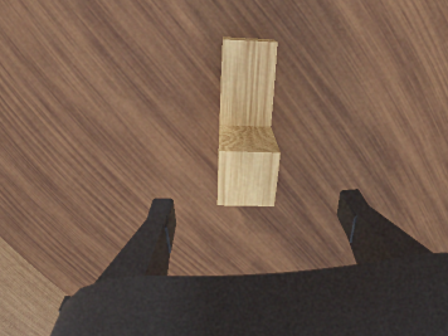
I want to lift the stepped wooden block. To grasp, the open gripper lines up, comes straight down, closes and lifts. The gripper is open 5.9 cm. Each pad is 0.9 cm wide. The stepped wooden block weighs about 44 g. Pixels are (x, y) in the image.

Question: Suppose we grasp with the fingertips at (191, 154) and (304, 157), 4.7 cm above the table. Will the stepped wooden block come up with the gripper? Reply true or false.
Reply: true
